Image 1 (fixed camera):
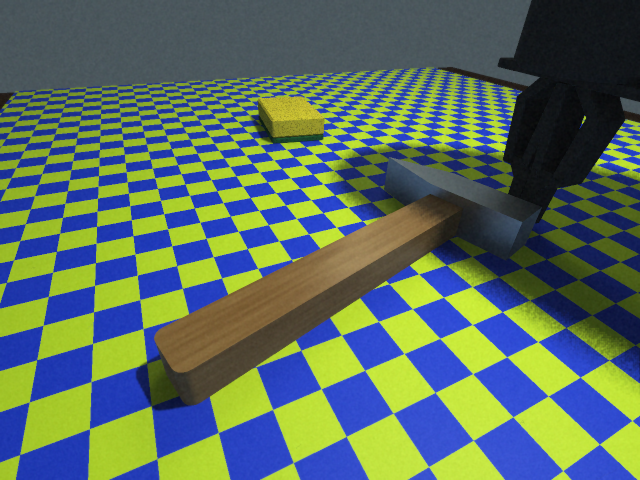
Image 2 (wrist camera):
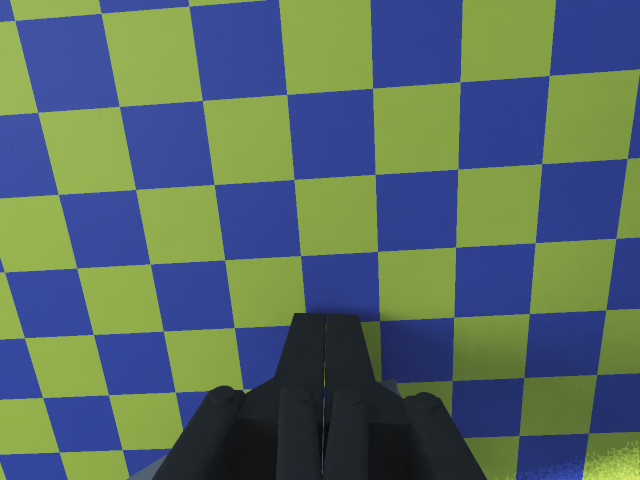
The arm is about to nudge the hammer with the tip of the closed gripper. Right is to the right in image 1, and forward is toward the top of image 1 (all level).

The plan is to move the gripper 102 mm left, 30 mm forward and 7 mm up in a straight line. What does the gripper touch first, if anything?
The hammer
